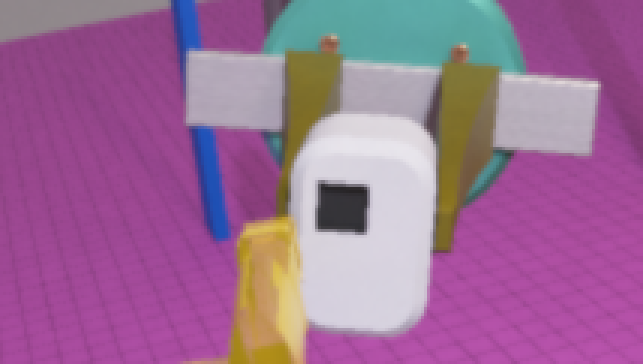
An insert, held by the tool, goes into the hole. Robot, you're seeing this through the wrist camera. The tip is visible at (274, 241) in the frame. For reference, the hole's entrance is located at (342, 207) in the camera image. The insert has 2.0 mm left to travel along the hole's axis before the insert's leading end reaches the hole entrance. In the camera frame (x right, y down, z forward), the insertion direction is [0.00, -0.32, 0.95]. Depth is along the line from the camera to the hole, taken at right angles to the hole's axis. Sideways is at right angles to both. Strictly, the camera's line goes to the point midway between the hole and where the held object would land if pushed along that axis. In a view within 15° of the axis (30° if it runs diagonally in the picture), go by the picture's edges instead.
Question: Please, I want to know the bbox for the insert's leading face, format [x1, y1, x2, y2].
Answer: [247, 215, 301, 267]
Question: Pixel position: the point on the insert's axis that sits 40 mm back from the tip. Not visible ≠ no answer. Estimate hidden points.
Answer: (270, 344)
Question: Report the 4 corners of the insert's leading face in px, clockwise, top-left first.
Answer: (247, 223), (293, 215), (301, 259), (255, 267)
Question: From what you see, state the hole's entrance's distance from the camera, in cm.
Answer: 18.3 cm
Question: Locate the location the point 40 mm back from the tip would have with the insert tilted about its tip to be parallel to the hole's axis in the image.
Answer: (231, 344)
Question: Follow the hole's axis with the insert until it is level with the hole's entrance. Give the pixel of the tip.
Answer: (276, 237)
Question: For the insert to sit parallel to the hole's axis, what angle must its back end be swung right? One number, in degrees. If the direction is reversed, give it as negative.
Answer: -7
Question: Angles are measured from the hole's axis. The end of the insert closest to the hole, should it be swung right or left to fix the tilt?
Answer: It should be swung right.
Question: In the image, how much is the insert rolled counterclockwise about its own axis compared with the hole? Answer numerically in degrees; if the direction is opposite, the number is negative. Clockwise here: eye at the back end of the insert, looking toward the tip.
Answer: 12
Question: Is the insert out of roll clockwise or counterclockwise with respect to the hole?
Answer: counterclockwise
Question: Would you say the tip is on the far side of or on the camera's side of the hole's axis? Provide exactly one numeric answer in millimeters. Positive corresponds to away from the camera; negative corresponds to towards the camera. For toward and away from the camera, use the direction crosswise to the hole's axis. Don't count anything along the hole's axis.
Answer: 9
